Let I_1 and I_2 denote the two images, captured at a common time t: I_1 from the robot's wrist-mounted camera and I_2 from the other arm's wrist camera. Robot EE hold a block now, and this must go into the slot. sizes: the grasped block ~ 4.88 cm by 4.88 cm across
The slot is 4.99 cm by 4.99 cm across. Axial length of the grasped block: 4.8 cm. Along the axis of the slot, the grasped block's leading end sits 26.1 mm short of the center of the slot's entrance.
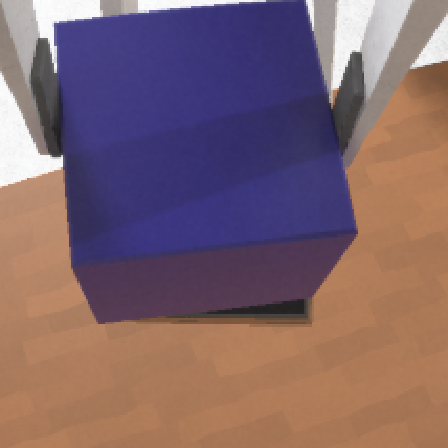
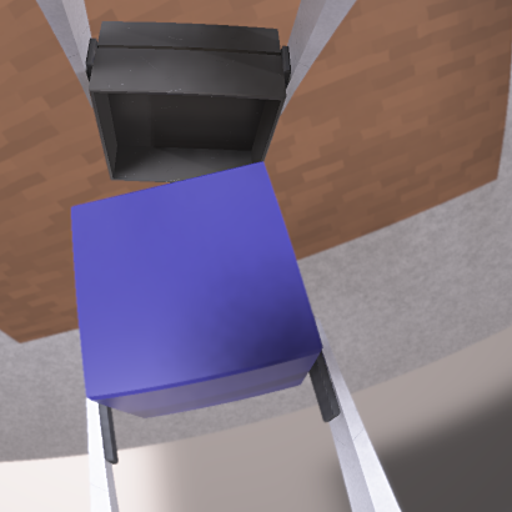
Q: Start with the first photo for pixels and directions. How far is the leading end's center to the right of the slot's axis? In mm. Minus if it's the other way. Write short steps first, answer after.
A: Leading end at [192, 211], slot at [211, 220]
Gap along the axis ≈ 26.1 mm
Pushed straight in, it lands at [210, 231]
Its miss has a component of 1.0 px to the left
Scale that way ≈ 3.7 px/mm
Offset = 1.0 / 3.7 = 0.3 mm
Answer: -0.3

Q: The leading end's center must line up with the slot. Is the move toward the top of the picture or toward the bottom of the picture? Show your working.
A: Leading end at [192, 211], slot at [211, 220]
Gap along the axis ≈ 26.1 mm
Pushed straight in, it lands at [210, 231]
Its miss has a component of 11.3 px toward the bottom of the picture
Scale that way ≈ 3.68 px/mm
Offset = 11.3 / 3.68 = 3.1 mm
Answer: up

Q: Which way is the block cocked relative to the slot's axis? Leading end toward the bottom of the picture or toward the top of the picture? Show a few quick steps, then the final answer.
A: Leading end at [192, 211]
30 mm back along its center line: [195, 159]
If it were straight, that would be at [163, 179]
The difference has a component of 19.7 px toward the top of the picture
At about 4.88 px/mm, that's 19.7 / 4.88 = 4.0 mm
Its tail end leans asin(4.0 / 30) = 8° that way, so its leading end points toward the bottom of the picture
Answer: down

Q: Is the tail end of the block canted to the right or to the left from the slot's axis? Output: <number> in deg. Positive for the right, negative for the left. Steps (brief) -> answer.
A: Leading end at [192, 211]
30 mm back along its center line: [195, 159]
If it were straight, that would be at [163, 179]
The difference has a component of 30.8 px to the right
At about 4.97 px/mm, that's 30.8 / 4.97 = 6.2 mm
Its tail end leans asin(6.2 / 30) = 12° that way, so its leading end points to the left
Answer: 12

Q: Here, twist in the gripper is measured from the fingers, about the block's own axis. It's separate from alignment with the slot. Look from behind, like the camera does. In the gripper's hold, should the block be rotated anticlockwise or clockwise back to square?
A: It should be rotated clockwise by 10 degrees.

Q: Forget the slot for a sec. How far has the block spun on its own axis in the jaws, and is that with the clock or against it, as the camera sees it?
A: 10 degrees against the clock

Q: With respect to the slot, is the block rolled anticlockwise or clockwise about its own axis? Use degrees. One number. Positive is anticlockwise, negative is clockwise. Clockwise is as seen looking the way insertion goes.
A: 10

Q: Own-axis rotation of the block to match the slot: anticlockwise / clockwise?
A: clockwise

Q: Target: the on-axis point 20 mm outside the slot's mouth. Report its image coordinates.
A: [197, 203]

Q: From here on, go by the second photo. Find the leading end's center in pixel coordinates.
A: [181, 228]

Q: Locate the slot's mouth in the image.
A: [185, 145]

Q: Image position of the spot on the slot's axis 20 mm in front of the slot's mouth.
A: [182, 204]

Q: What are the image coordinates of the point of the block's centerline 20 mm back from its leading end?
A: [194, 292]

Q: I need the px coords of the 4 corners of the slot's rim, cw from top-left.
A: [93, 92], [281, 100], [252, 184], [113, 179]

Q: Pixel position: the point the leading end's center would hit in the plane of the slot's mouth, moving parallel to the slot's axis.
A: [184, 150]

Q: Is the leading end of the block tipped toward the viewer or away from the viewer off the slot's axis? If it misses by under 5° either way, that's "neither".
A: away

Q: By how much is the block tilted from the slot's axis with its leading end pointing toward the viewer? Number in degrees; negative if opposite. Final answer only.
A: -8
